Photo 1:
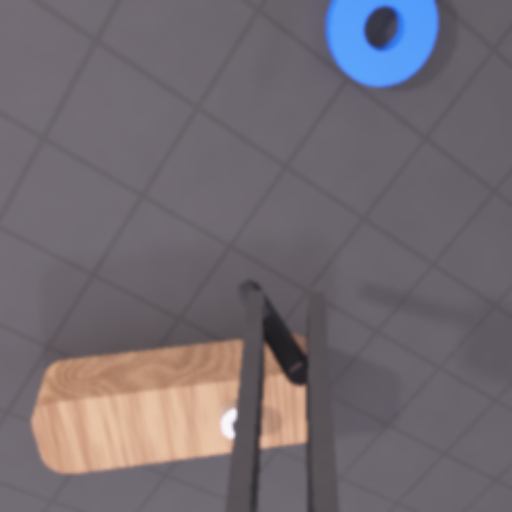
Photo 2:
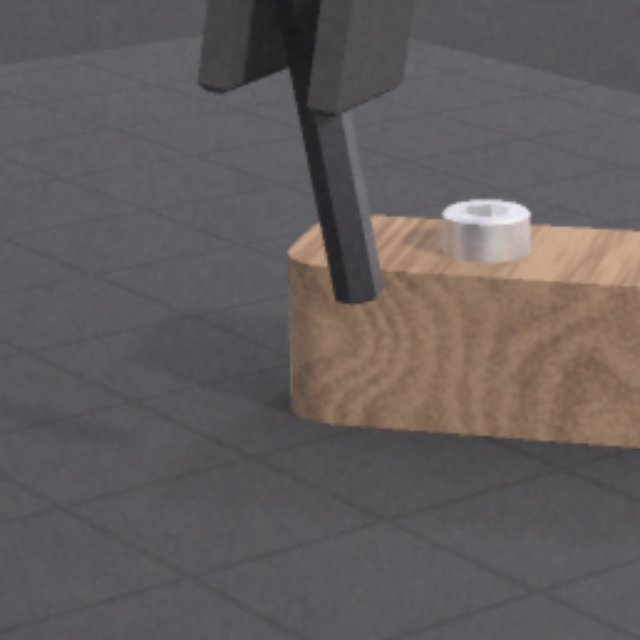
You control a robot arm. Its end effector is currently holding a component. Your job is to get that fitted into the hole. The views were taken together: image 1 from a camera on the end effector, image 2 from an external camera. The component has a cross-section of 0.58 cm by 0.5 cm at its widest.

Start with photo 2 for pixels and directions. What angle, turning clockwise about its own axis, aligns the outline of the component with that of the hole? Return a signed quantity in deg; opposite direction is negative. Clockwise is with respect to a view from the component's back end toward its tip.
-4
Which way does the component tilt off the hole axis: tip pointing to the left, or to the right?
right
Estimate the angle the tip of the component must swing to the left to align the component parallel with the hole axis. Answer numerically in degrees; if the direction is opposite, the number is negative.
10
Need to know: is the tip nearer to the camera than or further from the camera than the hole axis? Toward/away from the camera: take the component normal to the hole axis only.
nearer
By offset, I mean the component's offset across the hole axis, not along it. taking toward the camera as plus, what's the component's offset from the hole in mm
+40.4 mm
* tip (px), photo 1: [247, 289]
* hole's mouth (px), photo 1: [241, 425]
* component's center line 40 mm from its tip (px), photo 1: [296, 366]
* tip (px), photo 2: [360, 297]
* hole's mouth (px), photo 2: [486, 210]
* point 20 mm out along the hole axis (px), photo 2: [487, 53]
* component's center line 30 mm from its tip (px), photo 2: [309, 37]
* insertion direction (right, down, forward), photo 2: [0.00, 0.94, 0.35]
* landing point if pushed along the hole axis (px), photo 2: [360, 302]
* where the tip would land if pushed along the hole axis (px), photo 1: [247, 288]
